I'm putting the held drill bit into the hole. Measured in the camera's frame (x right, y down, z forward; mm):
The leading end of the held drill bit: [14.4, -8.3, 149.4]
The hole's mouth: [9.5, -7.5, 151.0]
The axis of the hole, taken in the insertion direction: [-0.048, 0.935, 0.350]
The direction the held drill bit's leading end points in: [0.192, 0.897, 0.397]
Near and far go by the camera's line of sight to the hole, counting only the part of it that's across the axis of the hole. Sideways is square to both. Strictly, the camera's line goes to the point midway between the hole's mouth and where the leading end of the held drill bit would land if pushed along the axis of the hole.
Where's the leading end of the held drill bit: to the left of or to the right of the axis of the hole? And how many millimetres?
5.0 mm right
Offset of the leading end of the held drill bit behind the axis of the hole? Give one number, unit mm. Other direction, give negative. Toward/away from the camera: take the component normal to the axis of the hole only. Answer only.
-0.7
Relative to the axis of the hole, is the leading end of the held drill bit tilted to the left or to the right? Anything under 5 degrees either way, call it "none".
Right
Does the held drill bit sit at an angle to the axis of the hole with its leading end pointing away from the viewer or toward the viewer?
Away
